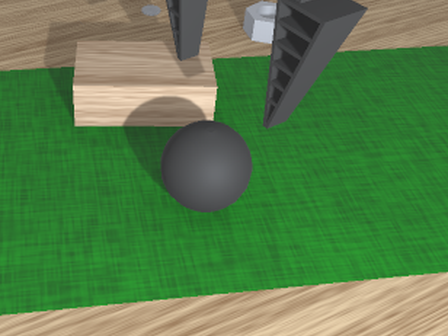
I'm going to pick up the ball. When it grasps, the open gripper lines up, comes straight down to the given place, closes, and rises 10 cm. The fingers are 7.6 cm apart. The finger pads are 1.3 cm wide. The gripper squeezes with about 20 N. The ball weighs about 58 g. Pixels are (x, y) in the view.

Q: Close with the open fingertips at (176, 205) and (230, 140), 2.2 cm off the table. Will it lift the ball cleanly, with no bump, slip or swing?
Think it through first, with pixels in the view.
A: Way in: clear.
The fingers overlap it by 3.5 cm from their tips.
Width at the pads: 5.6 cm
Once gripped, the pads press on it head-on.
Weight: about 58 g
Center of mass: (205, 166), 0.1 cm horizontally from the middle of where it's gripped
The pads can hold that.
Answer: Yes.
